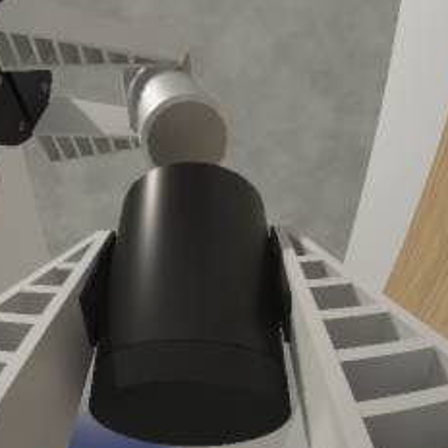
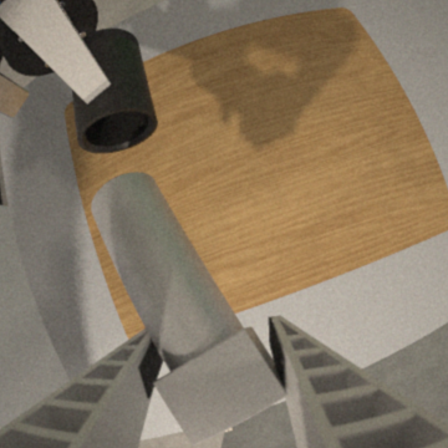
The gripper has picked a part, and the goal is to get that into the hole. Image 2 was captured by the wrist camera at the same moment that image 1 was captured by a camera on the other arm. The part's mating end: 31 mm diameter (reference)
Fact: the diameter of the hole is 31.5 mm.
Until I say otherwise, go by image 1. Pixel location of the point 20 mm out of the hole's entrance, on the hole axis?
(195, 172)
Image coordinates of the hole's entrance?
(193, 218)
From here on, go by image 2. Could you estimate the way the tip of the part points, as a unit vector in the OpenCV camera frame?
[-0.53, -0.82, 0.21]
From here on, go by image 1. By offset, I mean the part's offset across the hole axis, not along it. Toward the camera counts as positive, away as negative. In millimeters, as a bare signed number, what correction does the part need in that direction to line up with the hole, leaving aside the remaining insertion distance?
-3.1
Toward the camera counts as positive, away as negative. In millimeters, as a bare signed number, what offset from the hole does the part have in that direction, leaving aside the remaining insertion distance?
3.1
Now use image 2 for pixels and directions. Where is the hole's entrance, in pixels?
(118, 133)
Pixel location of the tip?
(122, 195)
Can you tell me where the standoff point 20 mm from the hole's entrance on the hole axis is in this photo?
(125, 169)
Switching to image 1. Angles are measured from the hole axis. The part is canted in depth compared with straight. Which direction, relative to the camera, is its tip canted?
Toward the camera
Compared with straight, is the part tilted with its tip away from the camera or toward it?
It's tilted with its tip toward the camera.
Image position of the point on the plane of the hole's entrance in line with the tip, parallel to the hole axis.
(183, 210)
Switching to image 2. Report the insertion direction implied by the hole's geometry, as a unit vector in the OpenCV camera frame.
[-0.30, -0.95, -0.04]
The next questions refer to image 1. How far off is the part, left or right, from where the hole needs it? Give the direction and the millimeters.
3.0 mm left
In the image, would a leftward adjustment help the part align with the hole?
No
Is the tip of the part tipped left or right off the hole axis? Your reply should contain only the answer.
Right
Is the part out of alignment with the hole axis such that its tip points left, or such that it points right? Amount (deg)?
Right, 12°
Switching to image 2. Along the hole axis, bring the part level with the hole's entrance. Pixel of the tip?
(109, 133)
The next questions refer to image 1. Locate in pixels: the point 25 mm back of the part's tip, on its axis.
(175, 120)
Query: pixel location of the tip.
(187, 141)
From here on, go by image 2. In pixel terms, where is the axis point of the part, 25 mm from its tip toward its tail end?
(144, 239)
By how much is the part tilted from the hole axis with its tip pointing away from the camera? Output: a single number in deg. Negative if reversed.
+19
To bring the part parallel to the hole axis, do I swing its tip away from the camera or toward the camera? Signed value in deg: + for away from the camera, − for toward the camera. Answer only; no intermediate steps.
-19
